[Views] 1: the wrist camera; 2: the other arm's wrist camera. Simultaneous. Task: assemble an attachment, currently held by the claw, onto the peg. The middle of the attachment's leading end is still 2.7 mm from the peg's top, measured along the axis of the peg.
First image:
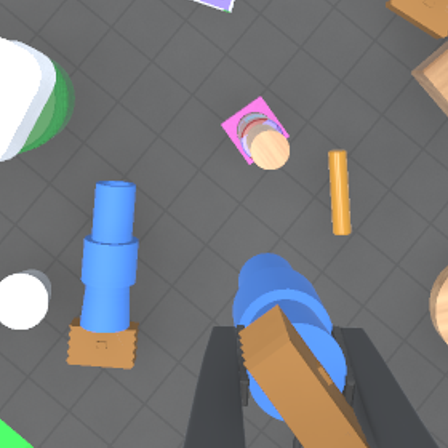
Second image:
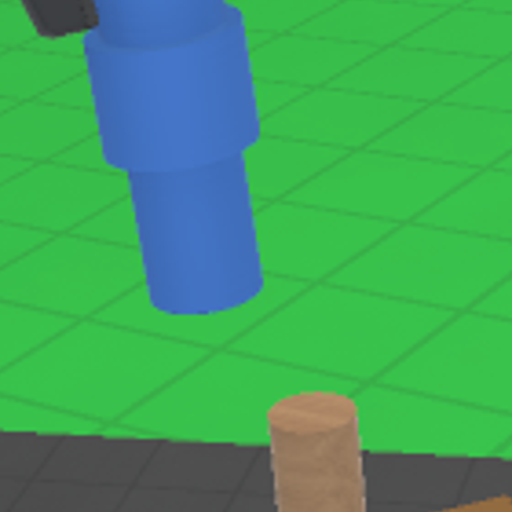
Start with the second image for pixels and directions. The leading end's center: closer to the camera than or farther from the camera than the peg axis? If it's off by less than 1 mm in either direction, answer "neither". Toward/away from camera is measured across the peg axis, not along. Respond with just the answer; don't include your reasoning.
farther
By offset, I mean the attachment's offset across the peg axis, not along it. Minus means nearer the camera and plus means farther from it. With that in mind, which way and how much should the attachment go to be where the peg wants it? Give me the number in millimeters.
-32.7 mm
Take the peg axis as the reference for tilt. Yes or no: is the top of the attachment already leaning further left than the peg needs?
yes
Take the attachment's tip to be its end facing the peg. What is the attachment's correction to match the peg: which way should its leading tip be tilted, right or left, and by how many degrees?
Left, 3 degrees
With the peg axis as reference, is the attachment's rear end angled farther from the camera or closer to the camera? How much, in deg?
farther, 1 degree
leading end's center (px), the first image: x=266, y=281
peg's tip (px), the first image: x=270, y=150
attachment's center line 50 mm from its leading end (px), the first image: x=294, y=364
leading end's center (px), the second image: x=206, y=292
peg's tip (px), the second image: x=312, y=412
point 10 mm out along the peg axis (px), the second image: x=304, y=336
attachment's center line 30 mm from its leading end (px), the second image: x=171, y=79
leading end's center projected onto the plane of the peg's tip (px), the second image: x=208, y=310
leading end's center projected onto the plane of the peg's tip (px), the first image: x=266, y=278
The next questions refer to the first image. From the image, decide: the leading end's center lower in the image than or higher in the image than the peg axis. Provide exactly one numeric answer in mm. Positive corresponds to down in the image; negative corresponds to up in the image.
34.7
